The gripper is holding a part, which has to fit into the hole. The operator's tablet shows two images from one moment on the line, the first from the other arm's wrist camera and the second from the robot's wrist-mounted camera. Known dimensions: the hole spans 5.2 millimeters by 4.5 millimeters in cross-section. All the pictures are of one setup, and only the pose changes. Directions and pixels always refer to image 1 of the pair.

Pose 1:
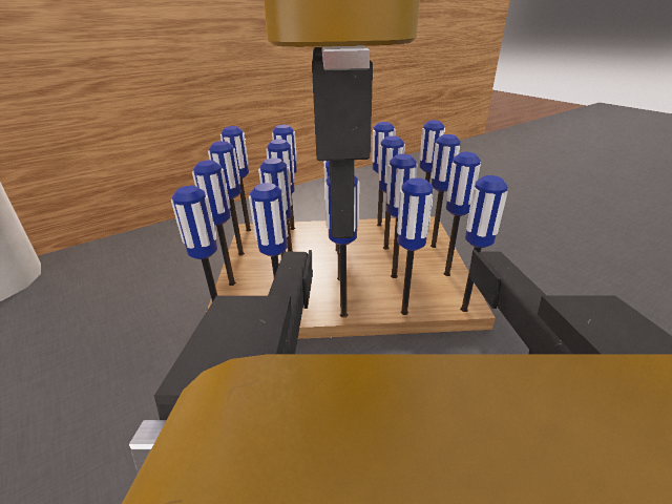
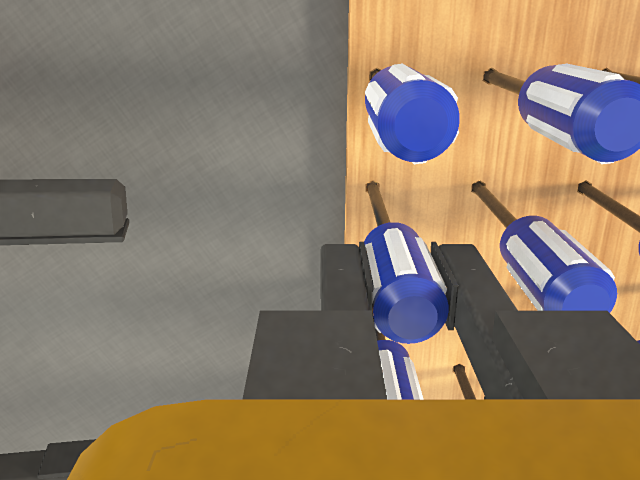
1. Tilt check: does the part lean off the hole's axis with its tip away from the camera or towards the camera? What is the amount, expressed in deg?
0.0°

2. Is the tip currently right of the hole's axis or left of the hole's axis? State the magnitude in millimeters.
0.0 mm
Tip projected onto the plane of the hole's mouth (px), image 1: [343, 314]
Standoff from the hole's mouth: 0.6 mm

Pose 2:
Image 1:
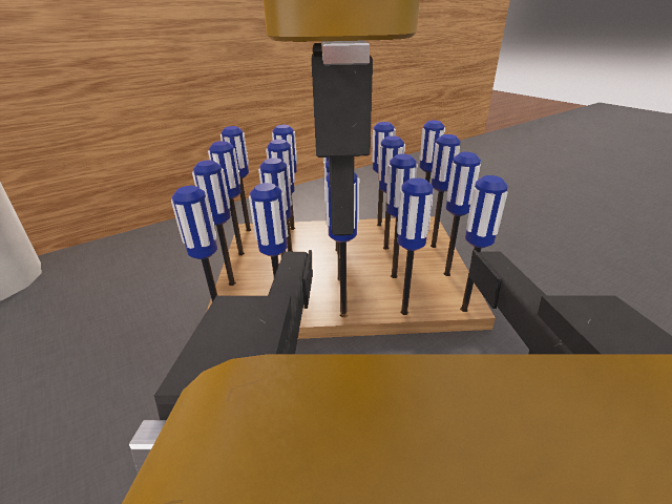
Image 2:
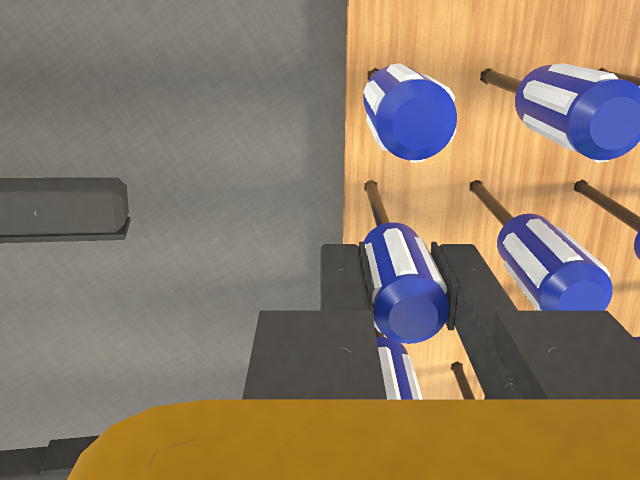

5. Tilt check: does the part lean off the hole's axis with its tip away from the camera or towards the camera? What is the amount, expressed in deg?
Towards, 0.2°

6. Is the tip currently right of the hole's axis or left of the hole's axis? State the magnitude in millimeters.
Left, 0.1 mm
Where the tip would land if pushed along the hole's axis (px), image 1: [343, 315]
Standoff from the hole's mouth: 2.3 mm

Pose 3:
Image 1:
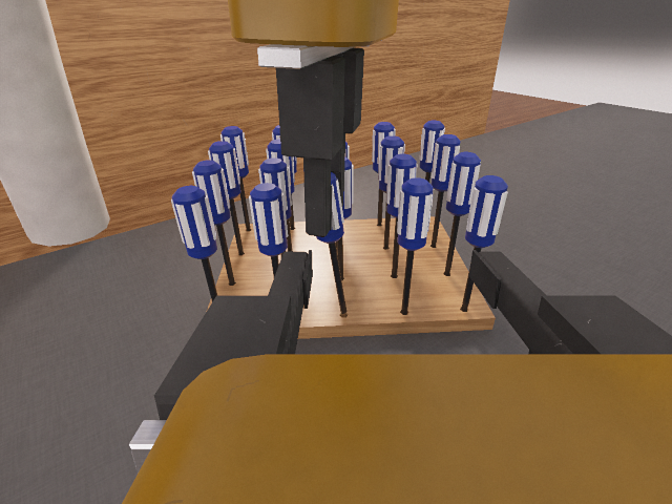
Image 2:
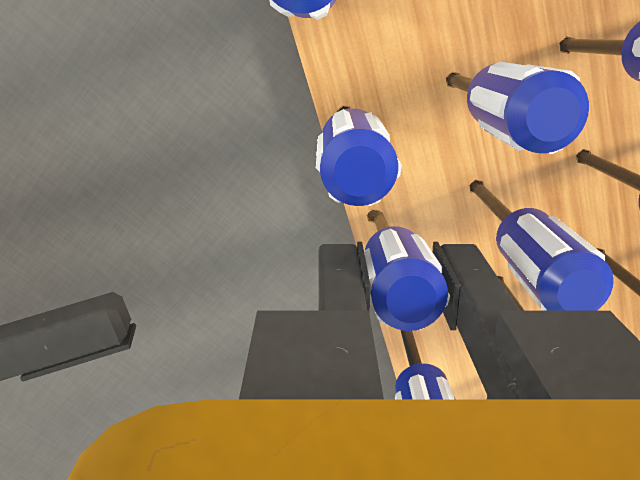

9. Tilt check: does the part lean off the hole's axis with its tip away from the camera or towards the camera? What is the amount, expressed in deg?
Towards, 0.6°

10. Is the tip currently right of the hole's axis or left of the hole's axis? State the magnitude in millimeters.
0.0 mm
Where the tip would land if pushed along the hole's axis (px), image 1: [343, 313]
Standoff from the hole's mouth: 1.1 mm

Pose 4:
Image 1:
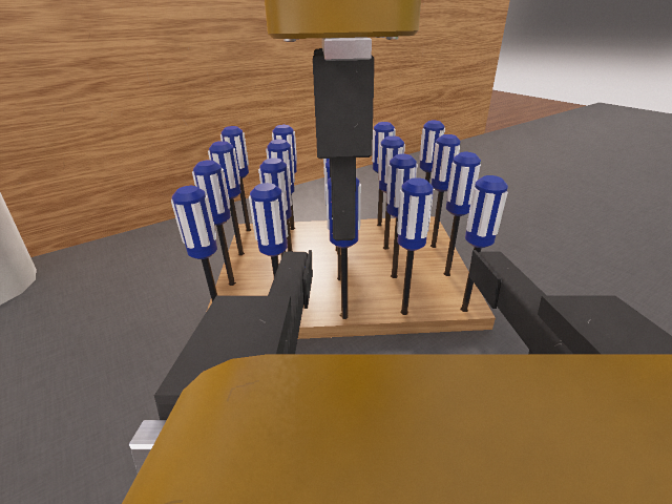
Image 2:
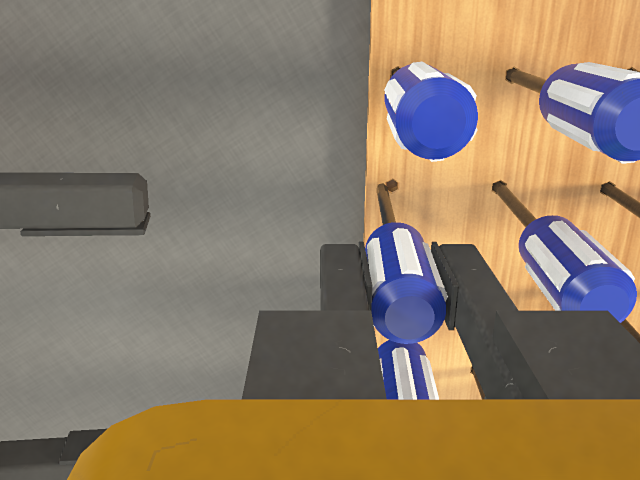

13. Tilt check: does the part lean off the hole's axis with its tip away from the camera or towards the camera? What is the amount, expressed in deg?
0.0°

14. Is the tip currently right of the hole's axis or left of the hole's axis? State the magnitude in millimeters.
Right, 0.6 mm
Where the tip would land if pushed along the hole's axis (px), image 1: [344, 319]
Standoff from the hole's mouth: 1.3 mm

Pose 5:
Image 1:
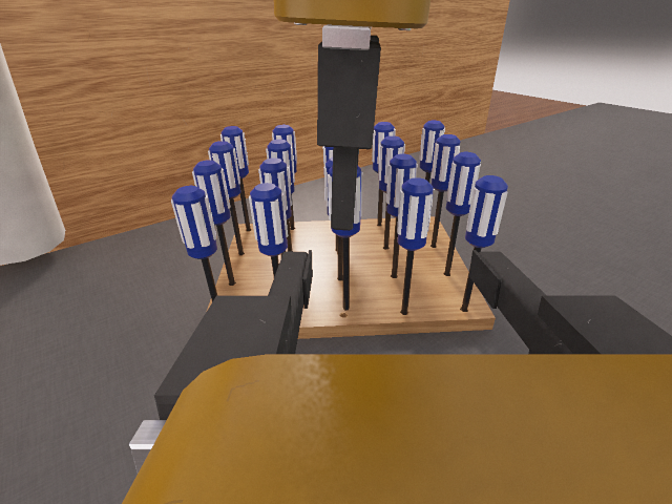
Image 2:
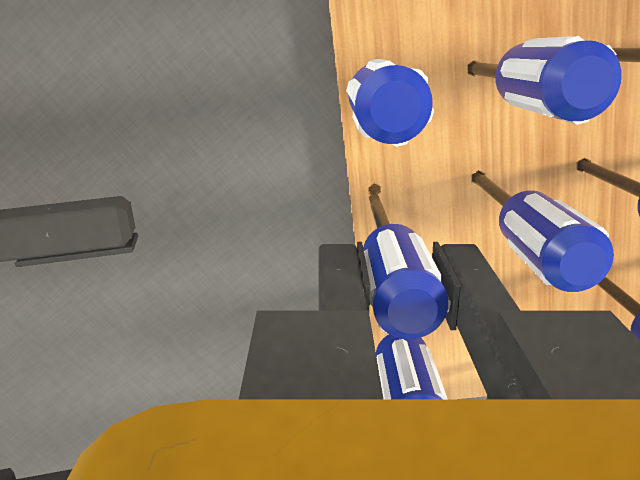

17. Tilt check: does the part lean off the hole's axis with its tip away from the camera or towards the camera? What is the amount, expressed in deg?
0.0°

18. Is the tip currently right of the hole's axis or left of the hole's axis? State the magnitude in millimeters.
Right, 1.7 mm
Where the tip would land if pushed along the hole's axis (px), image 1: [346, 315]
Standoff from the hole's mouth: 6.3 mm
